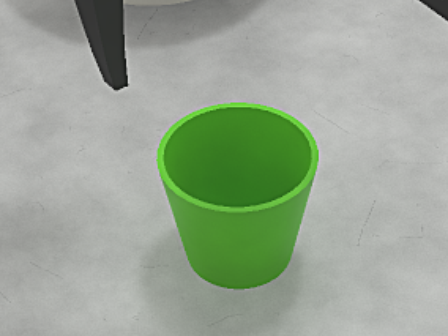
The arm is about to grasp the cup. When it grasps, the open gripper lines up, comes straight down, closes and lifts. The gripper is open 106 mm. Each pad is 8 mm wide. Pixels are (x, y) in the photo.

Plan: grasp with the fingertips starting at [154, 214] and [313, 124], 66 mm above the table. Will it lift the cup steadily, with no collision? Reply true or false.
true
